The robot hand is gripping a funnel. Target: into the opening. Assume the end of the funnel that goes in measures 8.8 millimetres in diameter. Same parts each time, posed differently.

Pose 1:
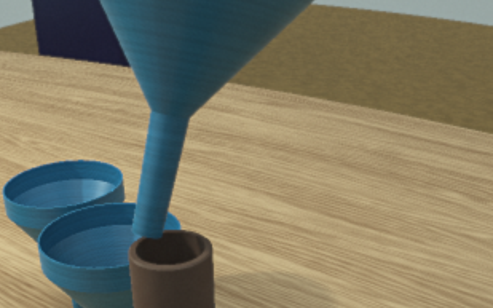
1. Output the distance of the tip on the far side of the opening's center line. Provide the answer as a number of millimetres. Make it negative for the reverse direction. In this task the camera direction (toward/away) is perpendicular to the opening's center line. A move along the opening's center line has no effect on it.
3.4

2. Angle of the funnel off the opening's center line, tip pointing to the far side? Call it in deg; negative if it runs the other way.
-12

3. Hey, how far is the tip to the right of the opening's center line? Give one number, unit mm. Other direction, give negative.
-5.0

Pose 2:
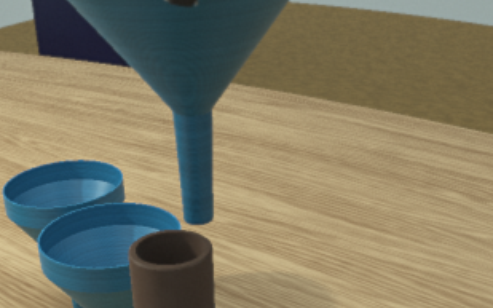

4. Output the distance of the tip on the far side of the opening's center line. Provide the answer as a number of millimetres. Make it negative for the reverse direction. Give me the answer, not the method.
10.1

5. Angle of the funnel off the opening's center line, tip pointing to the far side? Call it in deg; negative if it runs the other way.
5

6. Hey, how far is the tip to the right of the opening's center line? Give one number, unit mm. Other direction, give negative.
7.0

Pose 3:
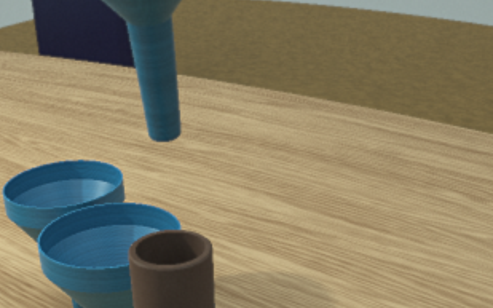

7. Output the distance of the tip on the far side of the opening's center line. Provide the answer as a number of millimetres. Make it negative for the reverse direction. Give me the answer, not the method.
1.3

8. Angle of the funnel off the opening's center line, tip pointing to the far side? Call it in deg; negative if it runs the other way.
16

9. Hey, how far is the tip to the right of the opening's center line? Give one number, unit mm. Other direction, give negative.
0.9

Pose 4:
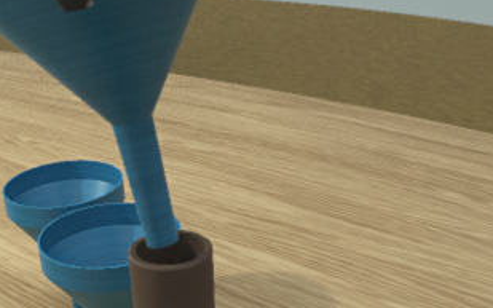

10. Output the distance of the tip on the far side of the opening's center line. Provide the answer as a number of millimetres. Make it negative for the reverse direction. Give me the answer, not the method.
-3.8

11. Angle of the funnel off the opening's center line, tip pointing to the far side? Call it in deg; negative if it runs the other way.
-8

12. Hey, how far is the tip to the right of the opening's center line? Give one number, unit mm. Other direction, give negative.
-1.5

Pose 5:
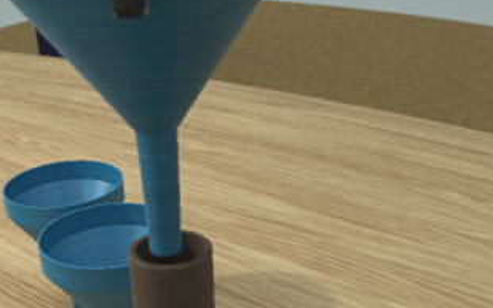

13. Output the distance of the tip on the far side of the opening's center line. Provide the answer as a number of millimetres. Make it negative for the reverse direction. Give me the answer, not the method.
-3.3

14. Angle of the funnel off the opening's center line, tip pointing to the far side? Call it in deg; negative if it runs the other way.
0

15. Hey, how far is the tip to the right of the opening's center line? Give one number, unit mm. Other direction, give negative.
-0.9

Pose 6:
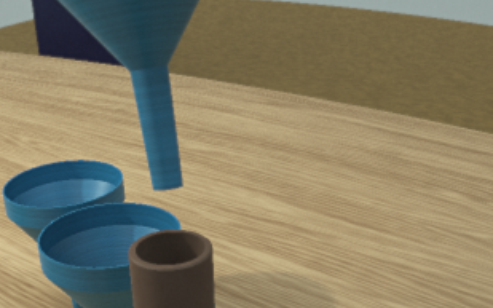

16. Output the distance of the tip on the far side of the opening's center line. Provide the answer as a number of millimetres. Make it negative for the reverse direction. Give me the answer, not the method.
9.3

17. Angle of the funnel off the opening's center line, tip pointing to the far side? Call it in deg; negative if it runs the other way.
-15

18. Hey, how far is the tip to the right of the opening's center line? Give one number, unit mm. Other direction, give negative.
0.6

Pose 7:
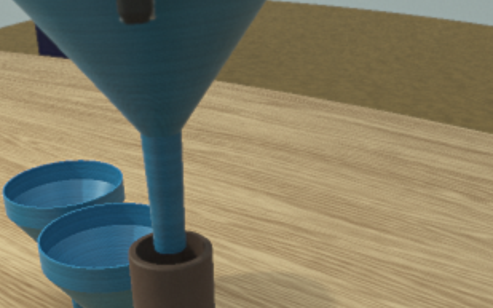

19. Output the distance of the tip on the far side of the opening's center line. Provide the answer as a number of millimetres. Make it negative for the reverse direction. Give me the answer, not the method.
0.4

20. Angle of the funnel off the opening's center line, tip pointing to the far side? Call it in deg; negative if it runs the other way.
1

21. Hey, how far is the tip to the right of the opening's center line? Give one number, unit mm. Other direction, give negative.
0.0

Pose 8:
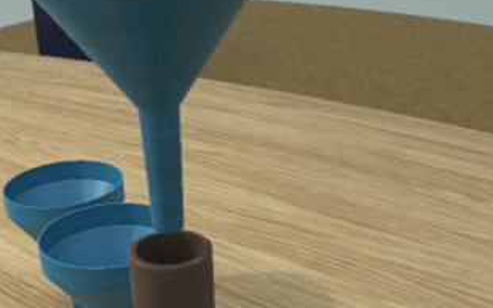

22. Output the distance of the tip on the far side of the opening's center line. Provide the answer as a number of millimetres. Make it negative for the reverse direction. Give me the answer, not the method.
0.0

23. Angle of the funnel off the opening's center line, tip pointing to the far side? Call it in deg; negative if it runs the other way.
0

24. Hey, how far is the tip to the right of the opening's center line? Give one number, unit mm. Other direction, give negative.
0.0
